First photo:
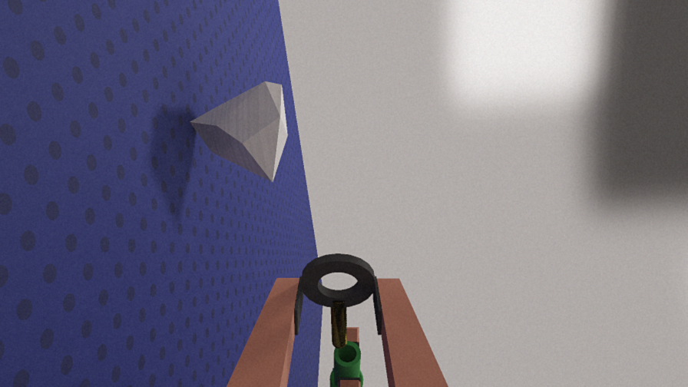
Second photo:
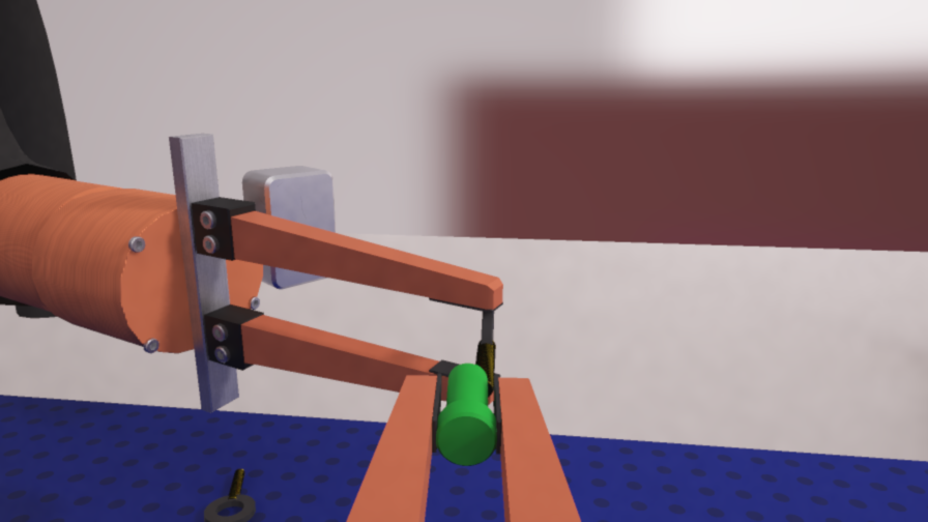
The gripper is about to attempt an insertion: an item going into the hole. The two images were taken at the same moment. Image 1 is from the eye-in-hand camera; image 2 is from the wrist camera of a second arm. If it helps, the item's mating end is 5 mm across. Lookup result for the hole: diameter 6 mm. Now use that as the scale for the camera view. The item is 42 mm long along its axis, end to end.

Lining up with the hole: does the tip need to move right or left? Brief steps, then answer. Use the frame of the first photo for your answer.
Tip at (339, 342), hole at (347, 353)
Gap along the axis ≈ 0.8 mm
Pushed straight in, it lands at (339, 343)
Its miss has a component of 8.3 px left
Scale that way ≈ 3.07 px/mm
Offset = 8.3 / 3.07 = 2.7 mm
Final answer: right
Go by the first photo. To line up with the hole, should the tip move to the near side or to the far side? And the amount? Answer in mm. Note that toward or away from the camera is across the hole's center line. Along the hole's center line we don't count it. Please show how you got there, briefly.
The first photo: tip at (339, 342), hole at (347, 353)
The second photo: tip at (482, 389), hole at (467, 380)
Let g be the gap along the axis, d the offset away from the first photo's camera, and s the offset to the right in the first photo
s ≈ -2.7 mm
In the first photo it looks 3.4 mm out along the axis: 0.46 g + 0.89 d + 0.02 s = 3.4
In the second photo it looks 3.5 mm across the axis (right is positive): 1.0 d - 0.02 s = 3.5
Solving: g = 0.8 mm, d = 3.4 mm
Final answer: near side, 3.4 mm
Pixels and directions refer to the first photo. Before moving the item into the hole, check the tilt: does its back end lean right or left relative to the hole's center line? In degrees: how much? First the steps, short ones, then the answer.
Tip at (339, 342)
30 mm back along its center line: (338, 284)
If it were straight, that would be at (339, 289)
The difference has a component of 1.7 px left
At about 3.52 px/mm, that's 1.7 / 3.52 = 0.5 mm
Its back end leans asin(0.5 / 30) = 1° that way, so its tip points right
Final answer: left, 1°
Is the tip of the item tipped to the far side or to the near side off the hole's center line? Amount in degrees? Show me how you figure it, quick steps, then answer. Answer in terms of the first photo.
If it were straight, the item would be seen about 28° from end-on
It's seen about 31° from end-on
Its back end leans 31 - 28 = 3° to the far side, so its tip points to the near side
Final answer: near side, 3°
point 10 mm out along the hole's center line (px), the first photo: (347, 337)
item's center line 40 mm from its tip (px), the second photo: (488, 323)
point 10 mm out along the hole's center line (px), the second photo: (468, 361)
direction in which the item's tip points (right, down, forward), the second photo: [-0.07, 0.28, -0.96]
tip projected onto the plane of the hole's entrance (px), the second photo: (482, 391)
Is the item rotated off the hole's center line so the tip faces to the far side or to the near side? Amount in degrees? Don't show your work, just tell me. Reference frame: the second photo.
near side, 1°
